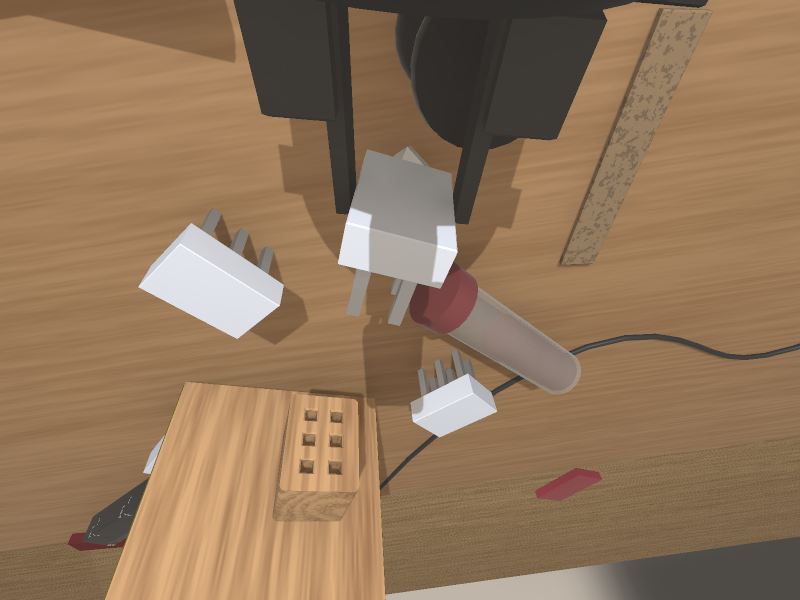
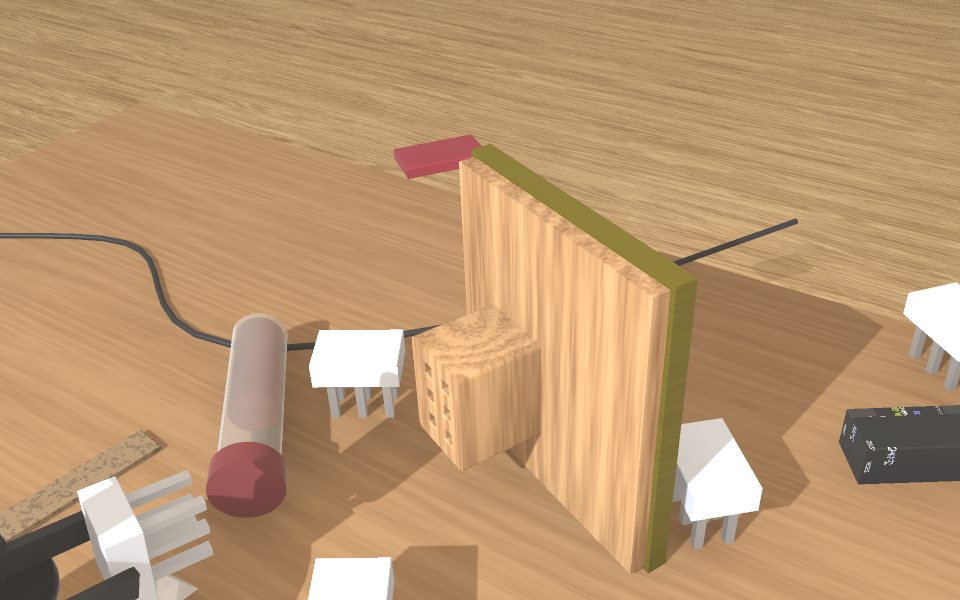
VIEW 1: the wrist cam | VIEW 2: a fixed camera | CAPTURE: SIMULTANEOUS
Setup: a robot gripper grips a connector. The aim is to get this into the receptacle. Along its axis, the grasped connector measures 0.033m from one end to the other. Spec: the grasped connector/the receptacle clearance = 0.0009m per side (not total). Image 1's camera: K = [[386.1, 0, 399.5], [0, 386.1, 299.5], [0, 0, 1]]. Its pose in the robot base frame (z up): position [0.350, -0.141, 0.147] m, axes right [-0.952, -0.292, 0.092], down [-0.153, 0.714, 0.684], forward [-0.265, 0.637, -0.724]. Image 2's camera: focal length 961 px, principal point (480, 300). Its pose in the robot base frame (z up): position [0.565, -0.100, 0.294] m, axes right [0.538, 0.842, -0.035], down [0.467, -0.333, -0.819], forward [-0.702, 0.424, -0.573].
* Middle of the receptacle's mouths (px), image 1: (323, 439)
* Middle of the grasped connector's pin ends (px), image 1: (378, 287)
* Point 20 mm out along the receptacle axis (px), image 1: (331, 416)
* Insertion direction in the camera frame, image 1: [-0.29, 0.71, 0.64]
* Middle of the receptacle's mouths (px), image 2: (437, 404)
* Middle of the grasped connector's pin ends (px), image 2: (200, 512)
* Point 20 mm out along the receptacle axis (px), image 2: (389, 425)
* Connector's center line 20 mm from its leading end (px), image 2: (140, 538)
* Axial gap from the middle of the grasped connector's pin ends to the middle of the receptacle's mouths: 90.3 mm
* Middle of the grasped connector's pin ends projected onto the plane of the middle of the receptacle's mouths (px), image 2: (435, 408)
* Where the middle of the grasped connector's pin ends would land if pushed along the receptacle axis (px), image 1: (327, 432)
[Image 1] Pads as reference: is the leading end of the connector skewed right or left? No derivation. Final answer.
Left
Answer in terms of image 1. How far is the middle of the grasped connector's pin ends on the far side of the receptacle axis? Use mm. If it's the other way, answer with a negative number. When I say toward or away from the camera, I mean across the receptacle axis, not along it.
+3.9
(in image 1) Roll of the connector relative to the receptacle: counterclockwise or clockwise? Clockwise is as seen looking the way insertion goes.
Clockwise
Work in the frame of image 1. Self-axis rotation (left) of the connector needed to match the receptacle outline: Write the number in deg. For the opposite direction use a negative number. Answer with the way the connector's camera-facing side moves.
-8
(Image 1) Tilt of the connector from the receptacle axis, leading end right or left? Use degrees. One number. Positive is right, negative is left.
+1
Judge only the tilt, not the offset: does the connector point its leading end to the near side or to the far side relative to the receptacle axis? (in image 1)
Far side
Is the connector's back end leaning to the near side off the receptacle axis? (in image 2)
Yes
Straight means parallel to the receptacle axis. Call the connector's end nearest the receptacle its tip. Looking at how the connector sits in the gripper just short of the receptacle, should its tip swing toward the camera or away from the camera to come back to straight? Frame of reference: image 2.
Its tip should swing 4° toward the camera.
